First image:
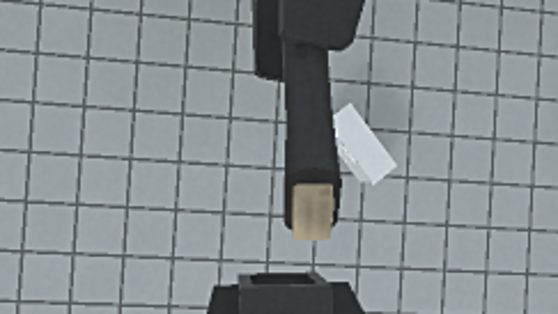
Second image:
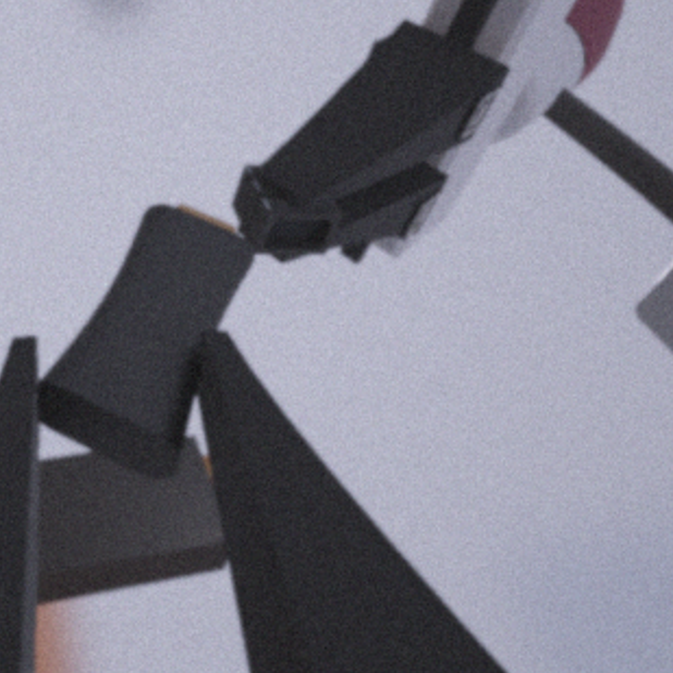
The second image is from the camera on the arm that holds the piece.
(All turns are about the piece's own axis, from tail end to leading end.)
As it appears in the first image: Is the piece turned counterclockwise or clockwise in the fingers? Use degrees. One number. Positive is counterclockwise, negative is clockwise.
13

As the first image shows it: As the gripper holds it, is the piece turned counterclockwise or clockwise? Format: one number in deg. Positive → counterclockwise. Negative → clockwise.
13

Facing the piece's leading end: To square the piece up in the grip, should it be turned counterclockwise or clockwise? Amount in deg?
clockwise, 13 deg

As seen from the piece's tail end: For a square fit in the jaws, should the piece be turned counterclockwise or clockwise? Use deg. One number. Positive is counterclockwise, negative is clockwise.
13
